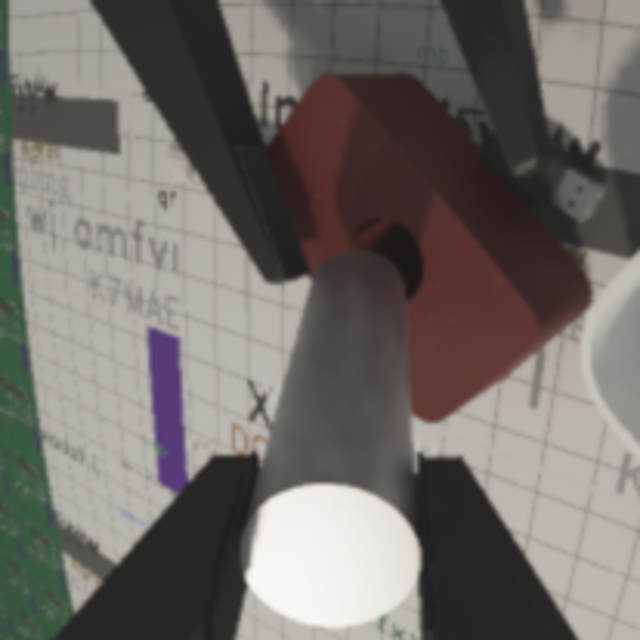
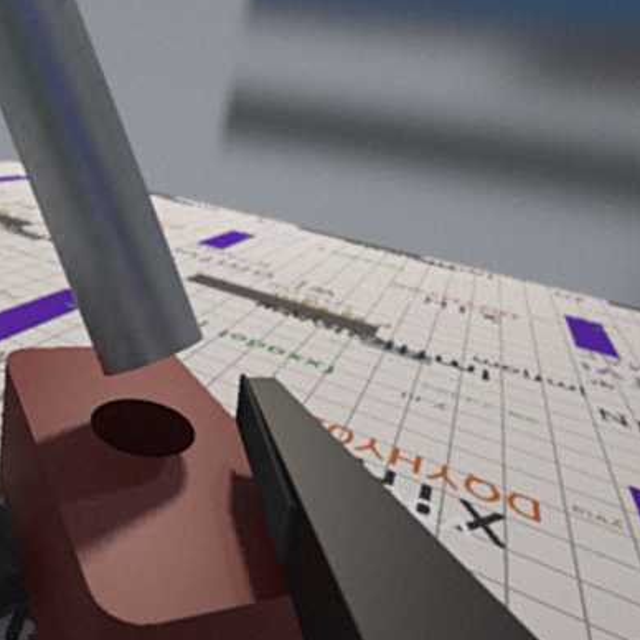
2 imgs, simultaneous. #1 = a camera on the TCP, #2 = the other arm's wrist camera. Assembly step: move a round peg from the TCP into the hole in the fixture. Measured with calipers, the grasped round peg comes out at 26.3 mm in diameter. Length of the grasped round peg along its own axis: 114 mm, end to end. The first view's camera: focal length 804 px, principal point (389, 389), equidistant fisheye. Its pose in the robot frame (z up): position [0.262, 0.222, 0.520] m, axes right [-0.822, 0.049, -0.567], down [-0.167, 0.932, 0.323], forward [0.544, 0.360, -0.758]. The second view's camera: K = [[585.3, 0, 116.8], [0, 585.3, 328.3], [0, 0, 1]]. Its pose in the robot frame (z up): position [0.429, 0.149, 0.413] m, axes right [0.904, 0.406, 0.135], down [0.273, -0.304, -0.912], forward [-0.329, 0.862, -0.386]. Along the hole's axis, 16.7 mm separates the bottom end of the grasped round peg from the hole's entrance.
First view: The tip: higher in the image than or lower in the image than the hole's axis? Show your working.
Tip at (357, 295), hole at (384, 262)
Gap along the axis ≈ 16.7 mm
Pushed straight in, it lands at (391, 281)
Its miss has a component of 20.5 px down in the image
Scale that way ≈ 3.46 px/mm
Offset = 20.5 / 3.46 = 5.9 mm
So: Lower
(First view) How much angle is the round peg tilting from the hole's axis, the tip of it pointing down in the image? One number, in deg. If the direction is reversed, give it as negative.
-17
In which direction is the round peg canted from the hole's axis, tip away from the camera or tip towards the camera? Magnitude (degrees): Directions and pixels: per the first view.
Away, 31°
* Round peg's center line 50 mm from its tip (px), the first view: (348, 373)
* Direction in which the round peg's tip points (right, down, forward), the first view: [0.00, -0.44, 0.90]
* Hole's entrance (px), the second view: (142, 425)
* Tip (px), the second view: (153, 355)
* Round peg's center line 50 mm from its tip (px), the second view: (79, 164)
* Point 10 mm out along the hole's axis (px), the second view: (149, 390)
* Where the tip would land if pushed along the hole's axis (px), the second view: (143, 413)
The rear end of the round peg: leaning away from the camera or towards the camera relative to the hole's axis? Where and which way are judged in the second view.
Away
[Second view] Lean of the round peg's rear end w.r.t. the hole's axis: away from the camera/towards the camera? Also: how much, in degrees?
Away, 17°
